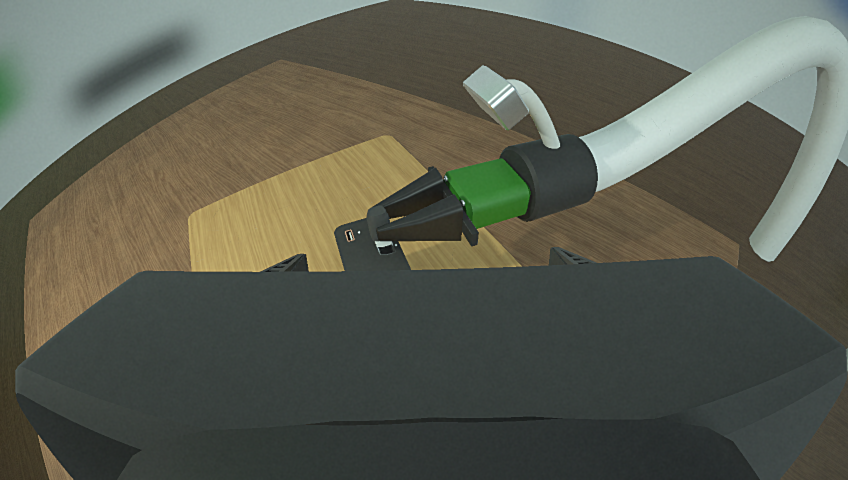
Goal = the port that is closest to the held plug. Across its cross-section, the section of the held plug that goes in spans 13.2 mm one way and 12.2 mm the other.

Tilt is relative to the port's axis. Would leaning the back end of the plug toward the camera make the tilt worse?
No
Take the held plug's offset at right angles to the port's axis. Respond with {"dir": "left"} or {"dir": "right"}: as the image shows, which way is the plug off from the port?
{"dir": "left"}
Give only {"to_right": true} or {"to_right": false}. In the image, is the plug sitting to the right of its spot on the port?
{"to_right": false}
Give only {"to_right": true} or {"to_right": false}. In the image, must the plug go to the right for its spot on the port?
{"to_right": true}
